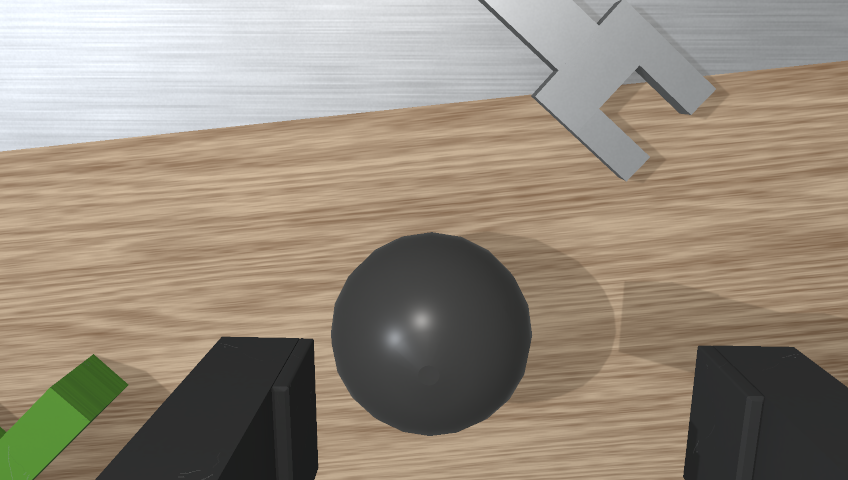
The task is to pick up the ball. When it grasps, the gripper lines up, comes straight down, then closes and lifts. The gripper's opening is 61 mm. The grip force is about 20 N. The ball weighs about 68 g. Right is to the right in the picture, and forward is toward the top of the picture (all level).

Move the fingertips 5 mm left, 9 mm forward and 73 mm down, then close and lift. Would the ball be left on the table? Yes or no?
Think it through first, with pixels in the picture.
Open fingertips: (349, 244) and (575, 247)
Their height above the table: 44 mm
Way in: clear.
The fingers overlap it by 9 mm from their tips.
They only catch its edge, so the first finger pushes it aside.
Answer: Yes
